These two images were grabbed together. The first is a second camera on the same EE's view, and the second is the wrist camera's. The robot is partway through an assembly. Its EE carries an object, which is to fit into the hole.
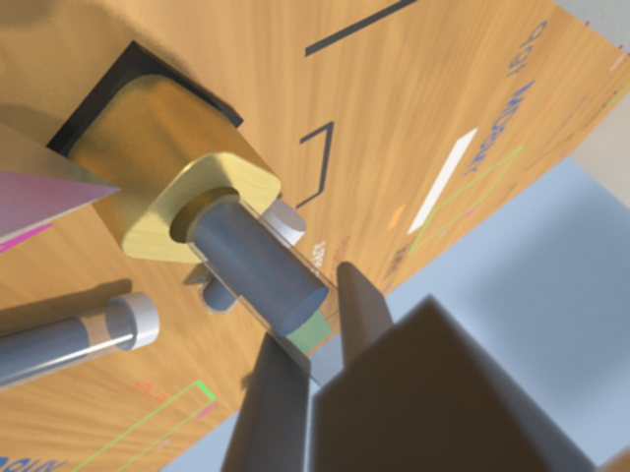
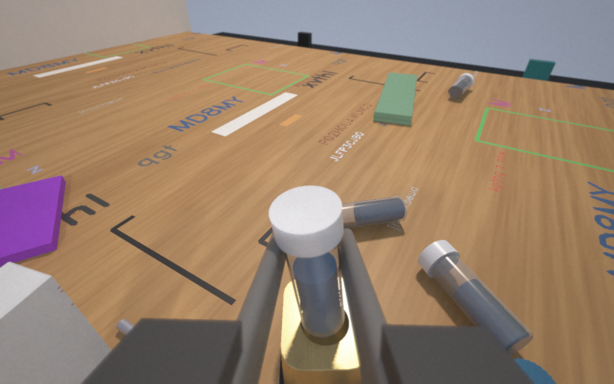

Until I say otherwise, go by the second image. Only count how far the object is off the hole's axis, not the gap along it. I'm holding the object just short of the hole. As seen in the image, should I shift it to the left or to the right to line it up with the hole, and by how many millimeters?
To the right, 1 mm
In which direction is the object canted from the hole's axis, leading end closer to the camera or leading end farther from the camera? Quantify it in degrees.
Farther, 1°
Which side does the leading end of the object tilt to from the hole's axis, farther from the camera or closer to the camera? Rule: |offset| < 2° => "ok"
ok
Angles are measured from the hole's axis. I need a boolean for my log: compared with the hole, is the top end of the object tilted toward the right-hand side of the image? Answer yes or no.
no
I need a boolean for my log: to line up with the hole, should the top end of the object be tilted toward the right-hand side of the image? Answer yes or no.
yes
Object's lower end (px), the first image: (214, 220)
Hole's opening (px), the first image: (206, 215)
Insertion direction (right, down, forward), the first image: [-0.61, -0.72, 0.32]
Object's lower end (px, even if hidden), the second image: (322, 317)
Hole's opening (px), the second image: (324, 321)
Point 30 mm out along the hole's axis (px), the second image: (328, 271)
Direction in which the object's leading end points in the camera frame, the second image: [0.12, 0.79, 0.60]
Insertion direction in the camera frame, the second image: [0.00, 0.80, 0.61]
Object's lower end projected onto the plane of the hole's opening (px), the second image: (322, 320)
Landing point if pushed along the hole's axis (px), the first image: (208, 213)
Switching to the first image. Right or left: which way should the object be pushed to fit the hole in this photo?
It should be pushed to the left.
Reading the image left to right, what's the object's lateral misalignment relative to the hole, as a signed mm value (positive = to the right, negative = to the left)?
+1 mm
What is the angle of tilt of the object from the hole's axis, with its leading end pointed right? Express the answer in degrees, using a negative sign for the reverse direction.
-6
